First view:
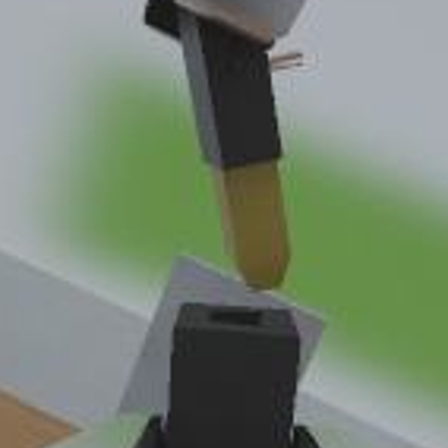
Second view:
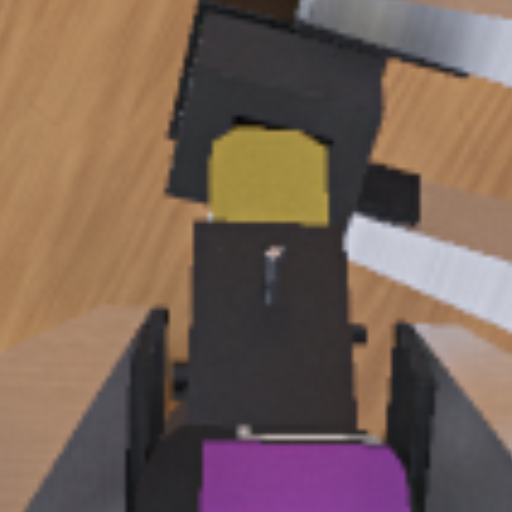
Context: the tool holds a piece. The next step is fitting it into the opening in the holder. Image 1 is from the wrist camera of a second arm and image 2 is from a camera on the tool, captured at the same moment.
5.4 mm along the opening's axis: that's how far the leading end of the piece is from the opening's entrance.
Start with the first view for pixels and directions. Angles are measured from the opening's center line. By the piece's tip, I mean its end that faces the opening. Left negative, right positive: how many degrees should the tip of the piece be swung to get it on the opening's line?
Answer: -14°
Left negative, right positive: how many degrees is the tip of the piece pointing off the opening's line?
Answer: 14°
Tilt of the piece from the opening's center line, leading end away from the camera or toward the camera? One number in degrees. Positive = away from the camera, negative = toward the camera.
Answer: 7
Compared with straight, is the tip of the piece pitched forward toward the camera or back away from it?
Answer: The tip is pitched back away from the camera.
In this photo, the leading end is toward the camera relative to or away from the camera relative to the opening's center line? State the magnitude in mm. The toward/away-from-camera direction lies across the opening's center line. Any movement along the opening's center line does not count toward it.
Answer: away, 1.8 mm
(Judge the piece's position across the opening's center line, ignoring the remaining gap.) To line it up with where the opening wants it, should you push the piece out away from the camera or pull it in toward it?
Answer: Pull in
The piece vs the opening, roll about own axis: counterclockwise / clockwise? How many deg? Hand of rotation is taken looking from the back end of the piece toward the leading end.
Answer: counterclockwise, 11 deg
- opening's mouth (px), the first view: (236, 317)
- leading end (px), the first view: (261, 286)
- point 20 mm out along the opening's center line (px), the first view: (245, 196)
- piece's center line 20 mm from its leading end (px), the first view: (241, 166)
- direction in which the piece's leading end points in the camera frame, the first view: [0.18, 0.90, 0.40]
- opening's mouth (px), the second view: (272, 155)
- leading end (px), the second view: (266, 142)
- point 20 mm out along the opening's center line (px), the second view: (267, 220)
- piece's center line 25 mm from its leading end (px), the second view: (267, 273)
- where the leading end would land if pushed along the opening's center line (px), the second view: (267, 126)
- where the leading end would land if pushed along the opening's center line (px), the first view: (259, 317)
